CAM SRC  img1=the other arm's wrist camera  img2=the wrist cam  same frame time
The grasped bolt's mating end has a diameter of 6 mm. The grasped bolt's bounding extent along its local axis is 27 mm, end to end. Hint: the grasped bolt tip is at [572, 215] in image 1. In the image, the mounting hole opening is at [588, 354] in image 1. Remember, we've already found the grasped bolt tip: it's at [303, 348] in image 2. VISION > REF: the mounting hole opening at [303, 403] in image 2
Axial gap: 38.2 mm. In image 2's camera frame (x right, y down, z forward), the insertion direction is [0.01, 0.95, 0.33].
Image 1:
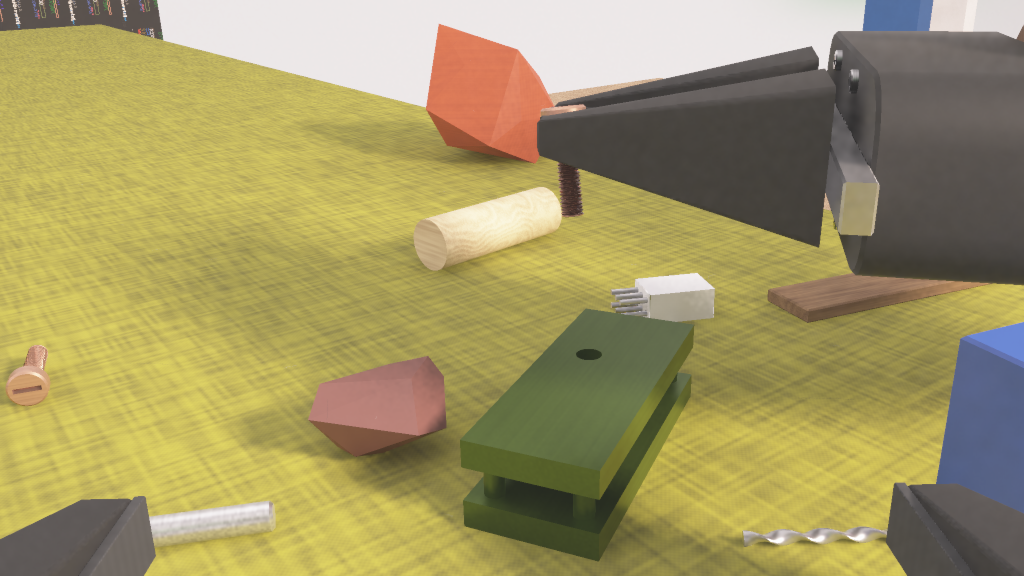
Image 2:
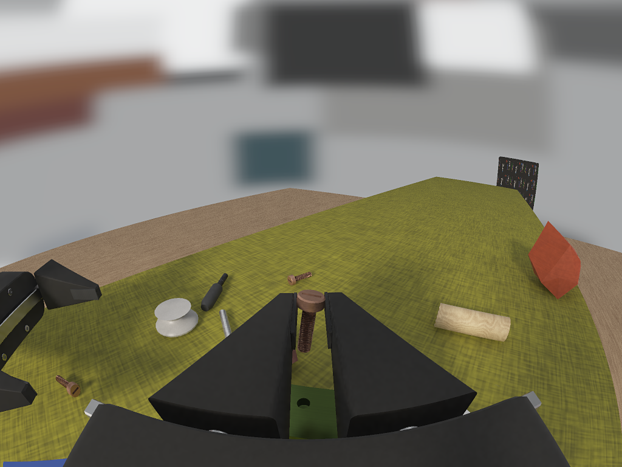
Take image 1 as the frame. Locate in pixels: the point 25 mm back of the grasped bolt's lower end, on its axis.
[563, 116]

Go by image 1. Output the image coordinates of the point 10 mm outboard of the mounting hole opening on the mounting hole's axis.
[589, 320]

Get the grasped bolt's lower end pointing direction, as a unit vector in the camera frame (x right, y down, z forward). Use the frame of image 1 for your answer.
[0.10, 0.98, 0.20]

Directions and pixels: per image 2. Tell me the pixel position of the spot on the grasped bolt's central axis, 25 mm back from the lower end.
[310, 300]

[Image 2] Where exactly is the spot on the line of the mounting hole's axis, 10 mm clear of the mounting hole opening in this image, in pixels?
[302, 392]

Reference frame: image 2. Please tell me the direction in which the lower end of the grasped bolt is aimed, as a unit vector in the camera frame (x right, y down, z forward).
[-0.12, 0.97, 0.21]

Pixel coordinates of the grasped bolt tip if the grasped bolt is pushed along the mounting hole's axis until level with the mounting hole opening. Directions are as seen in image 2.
[306, 396]

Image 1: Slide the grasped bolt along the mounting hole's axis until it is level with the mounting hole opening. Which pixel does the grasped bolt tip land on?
[572, 350]

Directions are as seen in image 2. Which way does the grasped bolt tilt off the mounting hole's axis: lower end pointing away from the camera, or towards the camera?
Towards

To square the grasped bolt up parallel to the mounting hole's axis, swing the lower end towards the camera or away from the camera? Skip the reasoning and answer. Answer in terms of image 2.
Away

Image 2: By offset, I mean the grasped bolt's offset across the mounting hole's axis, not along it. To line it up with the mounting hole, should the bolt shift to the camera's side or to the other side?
the camera's side

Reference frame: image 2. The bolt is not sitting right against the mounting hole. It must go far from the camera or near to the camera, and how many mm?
Near to the camera, by 5 mm.

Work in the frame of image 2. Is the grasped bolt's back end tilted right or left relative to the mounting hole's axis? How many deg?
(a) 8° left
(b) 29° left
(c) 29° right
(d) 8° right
d

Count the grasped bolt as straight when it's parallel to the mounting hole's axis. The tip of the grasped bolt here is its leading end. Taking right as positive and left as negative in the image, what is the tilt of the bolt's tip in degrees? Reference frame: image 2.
-8°

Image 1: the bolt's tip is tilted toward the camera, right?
yes
